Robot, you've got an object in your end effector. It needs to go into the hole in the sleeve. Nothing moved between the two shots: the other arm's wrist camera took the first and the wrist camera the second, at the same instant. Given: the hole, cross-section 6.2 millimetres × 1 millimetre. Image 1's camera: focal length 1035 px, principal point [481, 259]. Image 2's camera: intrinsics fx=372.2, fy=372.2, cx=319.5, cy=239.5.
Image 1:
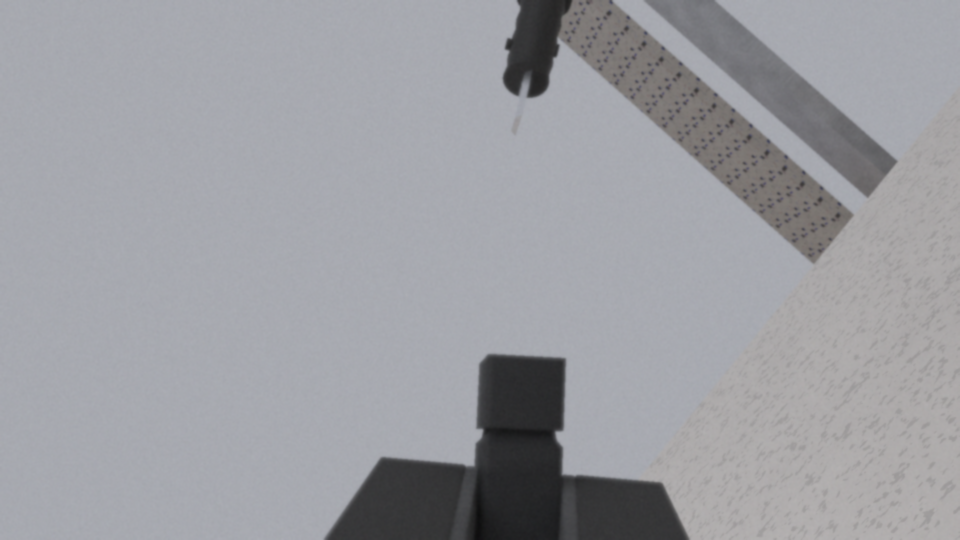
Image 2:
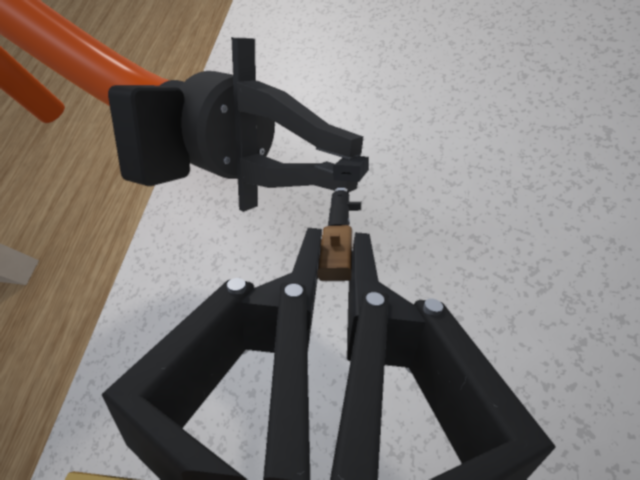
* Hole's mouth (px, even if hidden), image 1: [520, 361]
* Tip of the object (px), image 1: [515, 125]
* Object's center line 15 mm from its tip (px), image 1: [537, 28]
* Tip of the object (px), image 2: [341, 188]
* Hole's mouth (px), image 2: [346, 173]
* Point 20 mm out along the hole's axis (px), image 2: [335, 184]
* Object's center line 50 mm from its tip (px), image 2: [335, 257]
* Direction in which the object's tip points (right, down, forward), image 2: [0.08, -0.58, 0.81]
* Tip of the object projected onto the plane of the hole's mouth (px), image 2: [356, 171]
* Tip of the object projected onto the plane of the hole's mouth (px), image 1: [505, 364]

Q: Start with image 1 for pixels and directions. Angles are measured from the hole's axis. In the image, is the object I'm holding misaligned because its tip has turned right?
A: No

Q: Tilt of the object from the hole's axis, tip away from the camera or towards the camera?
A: Towards

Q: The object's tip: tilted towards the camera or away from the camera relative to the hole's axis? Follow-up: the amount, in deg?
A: Towards, 14°

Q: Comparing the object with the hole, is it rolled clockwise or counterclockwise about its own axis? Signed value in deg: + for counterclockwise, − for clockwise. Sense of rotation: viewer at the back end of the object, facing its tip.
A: 2

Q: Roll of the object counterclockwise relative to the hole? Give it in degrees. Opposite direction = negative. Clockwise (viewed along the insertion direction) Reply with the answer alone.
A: 2

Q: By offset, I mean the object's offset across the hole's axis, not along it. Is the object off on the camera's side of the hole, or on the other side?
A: the other side

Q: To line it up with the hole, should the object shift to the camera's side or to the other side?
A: the camera's side

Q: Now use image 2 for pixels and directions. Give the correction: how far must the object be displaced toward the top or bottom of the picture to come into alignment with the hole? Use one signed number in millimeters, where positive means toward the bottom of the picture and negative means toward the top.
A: +1.3 mm

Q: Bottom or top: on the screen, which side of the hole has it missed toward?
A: top
